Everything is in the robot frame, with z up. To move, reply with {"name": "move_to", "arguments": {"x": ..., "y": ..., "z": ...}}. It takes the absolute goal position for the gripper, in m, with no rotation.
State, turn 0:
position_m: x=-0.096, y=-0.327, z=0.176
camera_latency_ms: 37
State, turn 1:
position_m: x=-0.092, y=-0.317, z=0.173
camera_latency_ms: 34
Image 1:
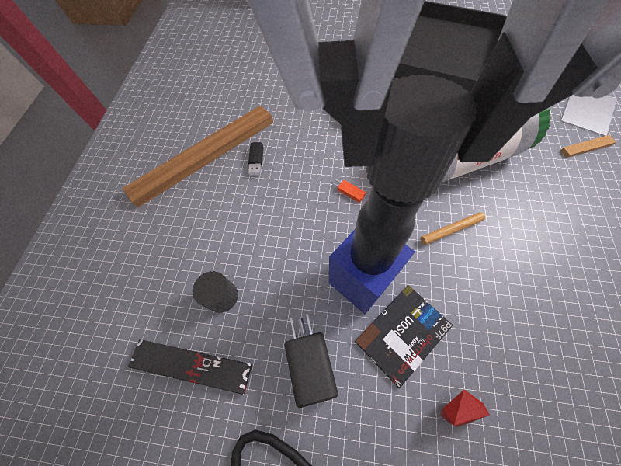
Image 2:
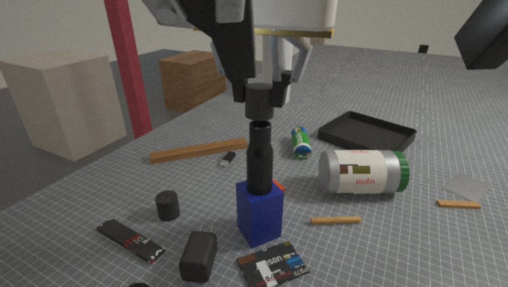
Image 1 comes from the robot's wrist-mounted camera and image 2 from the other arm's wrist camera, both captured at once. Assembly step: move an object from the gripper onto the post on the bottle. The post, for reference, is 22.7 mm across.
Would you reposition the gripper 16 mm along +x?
{"name": "move_to", "arguments": {"x": -0.076, "y": -0.317, "z": 0.173}}
